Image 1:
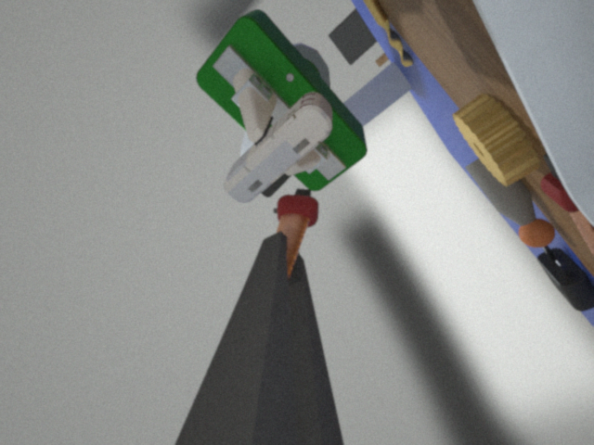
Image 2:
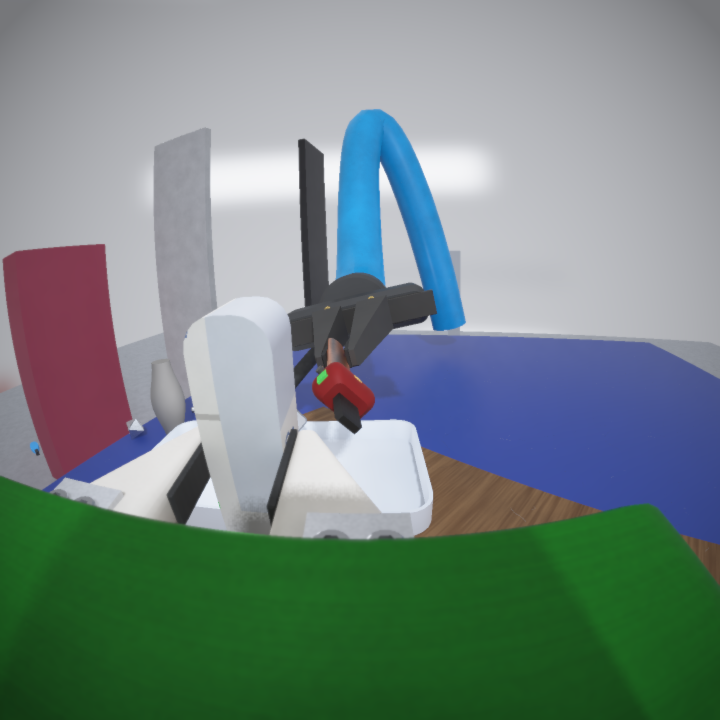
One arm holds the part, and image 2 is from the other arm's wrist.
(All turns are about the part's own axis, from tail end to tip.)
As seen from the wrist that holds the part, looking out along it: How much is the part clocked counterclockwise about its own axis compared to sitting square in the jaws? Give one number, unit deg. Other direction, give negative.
-30.8
